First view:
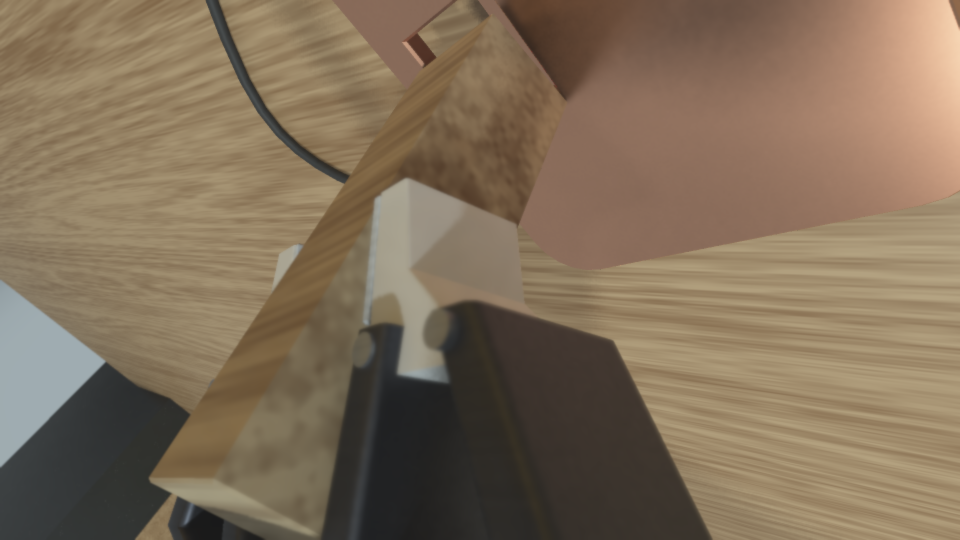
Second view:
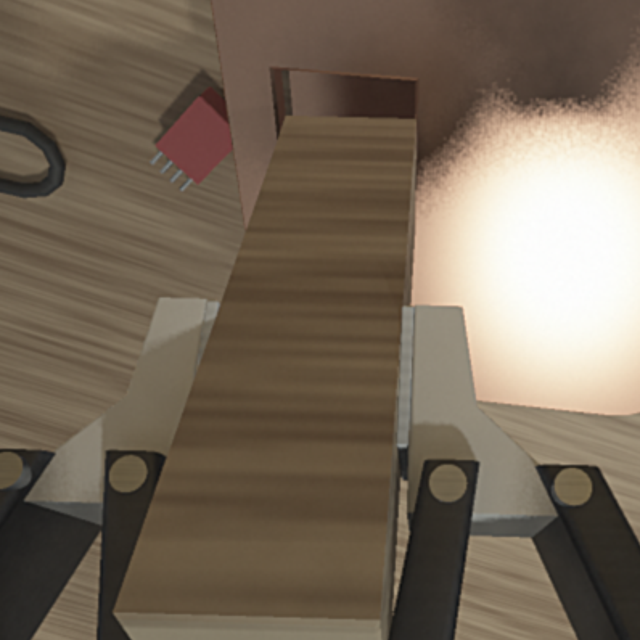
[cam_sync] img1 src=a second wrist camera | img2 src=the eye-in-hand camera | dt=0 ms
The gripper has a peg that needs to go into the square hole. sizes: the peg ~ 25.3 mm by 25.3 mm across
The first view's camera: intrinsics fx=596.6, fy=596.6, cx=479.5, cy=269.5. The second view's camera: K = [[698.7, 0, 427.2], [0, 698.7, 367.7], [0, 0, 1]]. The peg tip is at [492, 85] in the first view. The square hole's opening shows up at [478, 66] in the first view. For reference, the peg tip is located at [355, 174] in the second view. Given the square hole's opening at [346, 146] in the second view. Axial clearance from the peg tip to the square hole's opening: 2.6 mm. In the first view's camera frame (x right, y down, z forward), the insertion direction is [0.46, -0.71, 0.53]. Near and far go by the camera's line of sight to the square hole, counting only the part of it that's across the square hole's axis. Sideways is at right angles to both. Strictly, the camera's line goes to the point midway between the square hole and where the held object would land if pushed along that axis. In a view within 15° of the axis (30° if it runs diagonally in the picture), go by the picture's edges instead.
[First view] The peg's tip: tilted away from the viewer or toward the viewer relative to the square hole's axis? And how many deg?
5° away
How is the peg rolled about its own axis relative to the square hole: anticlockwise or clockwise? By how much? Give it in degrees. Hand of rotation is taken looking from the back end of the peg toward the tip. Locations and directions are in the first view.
1° anticlockwise
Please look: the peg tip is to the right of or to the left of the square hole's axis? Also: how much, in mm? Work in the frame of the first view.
5 mm right
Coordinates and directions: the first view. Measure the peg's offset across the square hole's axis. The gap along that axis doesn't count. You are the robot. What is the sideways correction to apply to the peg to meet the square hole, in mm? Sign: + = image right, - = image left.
-5 mm
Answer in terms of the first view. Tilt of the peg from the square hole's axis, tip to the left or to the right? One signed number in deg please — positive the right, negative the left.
-7
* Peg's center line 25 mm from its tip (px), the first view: [454, 156]
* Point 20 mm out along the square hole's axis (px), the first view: [435, 115]
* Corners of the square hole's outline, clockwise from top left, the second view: [272, 70], [415, 81], [412, 213], [286, 202]
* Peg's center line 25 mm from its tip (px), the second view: [342, 246]
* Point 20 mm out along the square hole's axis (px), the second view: [323, 189]
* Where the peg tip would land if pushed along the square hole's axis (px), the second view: [357, 168]
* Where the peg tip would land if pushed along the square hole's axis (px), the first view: [497, 79]
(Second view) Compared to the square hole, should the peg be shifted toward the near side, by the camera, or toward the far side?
Toward the near side, 3 mm.
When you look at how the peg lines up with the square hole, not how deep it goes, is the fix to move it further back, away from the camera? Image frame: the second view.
No
